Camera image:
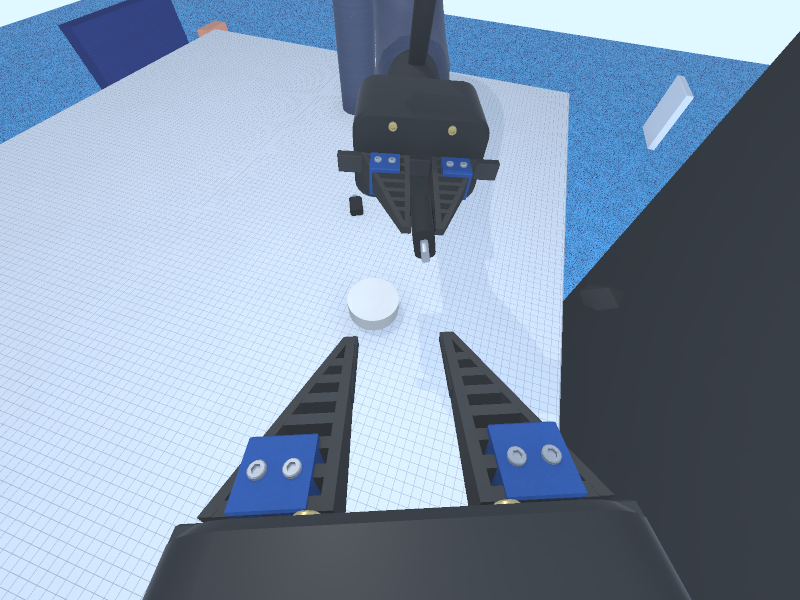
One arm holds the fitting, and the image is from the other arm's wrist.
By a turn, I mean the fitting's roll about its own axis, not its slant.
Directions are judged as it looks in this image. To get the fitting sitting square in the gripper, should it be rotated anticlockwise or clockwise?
clockwise
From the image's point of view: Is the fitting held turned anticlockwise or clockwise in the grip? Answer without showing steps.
anticlockwise
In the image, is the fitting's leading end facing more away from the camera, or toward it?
toward
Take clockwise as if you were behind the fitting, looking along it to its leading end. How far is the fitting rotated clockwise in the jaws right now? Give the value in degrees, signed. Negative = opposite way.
+12
